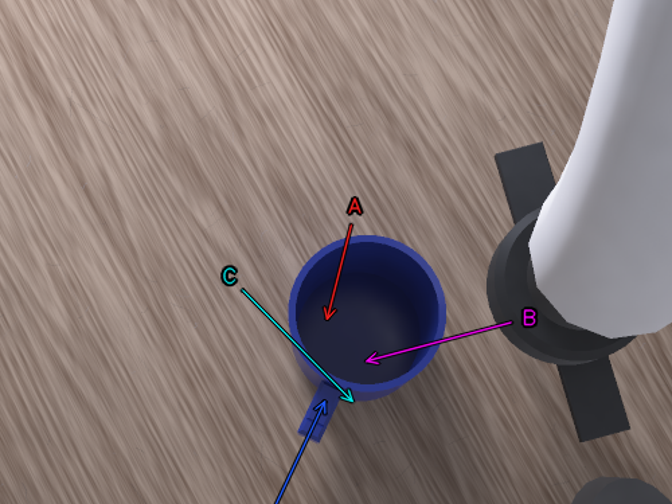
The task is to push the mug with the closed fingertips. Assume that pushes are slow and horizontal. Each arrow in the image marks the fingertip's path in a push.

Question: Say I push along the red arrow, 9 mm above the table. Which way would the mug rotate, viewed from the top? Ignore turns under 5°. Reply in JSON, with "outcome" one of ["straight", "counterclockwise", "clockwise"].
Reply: {"outcome": "counterclockwise"}

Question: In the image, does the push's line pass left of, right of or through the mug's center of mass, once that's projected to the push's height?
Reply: Left of it

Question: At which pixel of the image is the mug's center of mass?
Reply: (356, 336)

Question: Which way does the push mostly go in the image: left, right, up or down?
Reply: down

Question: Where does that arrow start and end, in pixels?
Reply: From (351, 224) to (327, 319)
